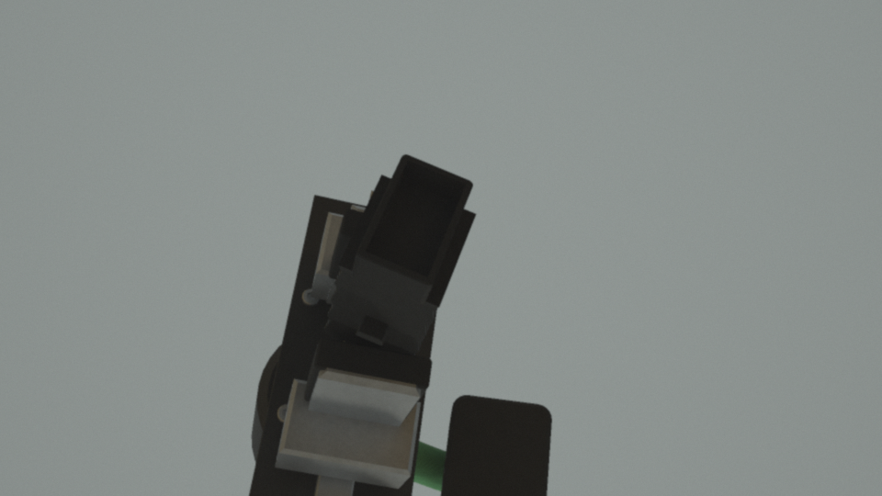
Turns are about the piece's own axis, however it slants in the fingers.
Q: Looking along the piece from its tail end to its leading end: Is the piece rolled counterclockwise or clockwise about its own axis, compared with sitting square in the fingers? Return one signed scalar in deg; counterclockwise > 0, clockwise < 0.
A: 13
